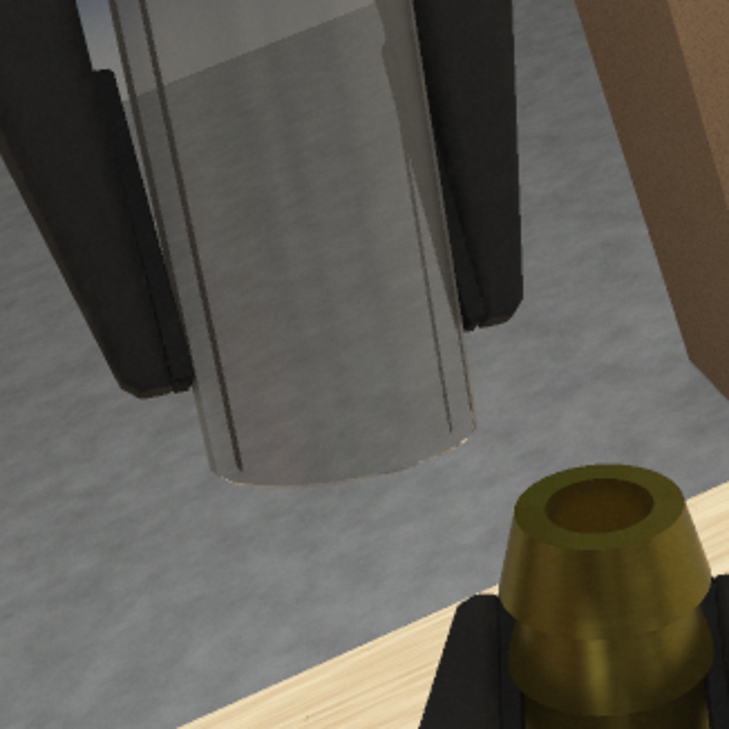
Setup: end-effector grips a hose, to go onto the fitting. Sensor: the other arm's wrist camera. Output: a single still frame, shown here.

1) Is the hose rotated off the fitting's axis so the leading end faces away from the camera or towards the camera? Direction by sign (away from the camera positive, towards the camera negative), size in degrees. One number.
-11

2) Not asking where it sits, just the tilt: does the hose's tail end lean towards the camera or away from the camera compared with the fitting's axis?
away

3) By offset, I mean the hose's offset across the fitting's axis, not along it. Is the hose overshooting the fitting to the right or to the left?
left

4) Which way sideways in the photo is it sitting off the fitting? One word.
left

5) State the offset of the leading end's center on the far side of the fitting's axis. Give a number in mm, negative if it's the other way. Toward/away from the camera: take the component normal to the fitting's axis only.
9.9

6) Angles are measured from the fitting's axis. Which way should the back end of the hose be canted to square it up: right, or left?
It should be canted right.

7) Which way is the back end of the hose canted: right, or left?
It's canted left.
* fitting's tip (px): (599, 505)
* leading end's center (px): (345, 443)
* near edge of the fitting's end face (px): (610, 549)
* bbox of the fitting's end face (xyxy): [514, 464, 684, 550]
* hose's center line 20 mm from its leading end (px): (296, 180)
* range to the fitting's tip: 12.2 cm
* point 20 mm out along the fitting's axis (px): (578, 247)
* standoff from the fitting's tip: 2.5 mm
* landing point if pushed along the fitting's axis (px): (349, 471)
